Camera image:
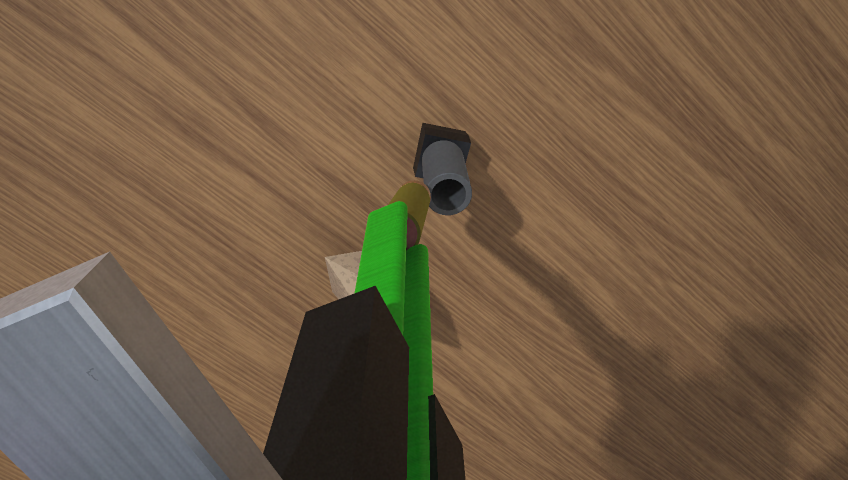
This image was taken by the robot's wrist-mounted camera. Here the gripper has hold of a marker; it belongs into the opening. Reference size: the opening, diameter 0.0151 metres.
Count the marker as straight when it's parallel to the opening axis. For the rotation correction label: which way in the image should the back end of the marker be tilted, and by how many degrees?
Right, 3°
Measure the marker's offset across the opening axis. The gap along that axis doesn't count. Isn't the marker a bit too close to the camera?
Yes
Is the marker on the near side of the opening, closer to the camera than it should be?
Yes
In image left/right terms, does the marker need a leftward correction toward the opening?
No
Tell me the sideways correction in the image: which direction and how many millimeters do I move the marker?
Right, 15 mm
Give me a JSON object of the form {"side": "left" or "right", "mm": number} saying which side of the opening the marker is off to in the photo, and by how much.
{"side": "left", "mm": 15}
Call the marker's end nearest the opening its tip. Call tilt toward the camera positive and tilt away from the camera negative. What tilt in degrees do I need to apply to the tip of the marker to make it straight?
+19°
